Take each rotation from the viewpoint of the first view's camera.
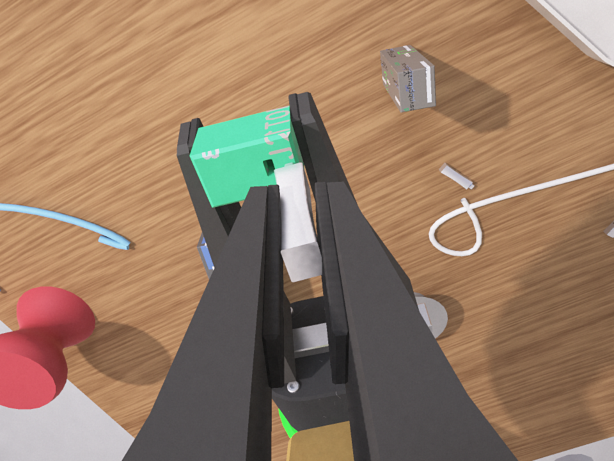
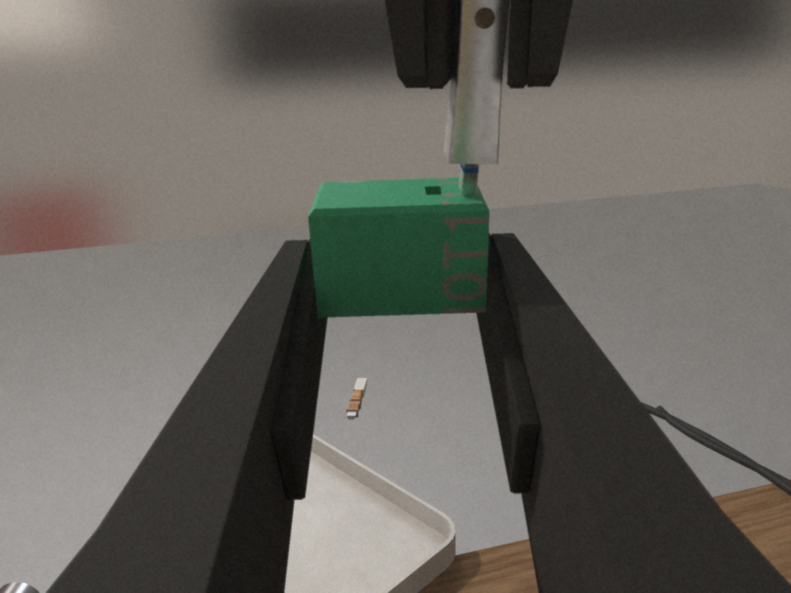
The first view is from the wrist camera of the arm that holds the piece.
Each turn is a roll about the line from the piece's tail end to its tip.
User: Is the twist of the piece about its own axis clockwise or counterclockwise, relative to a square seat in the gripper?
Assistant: counterclockwise
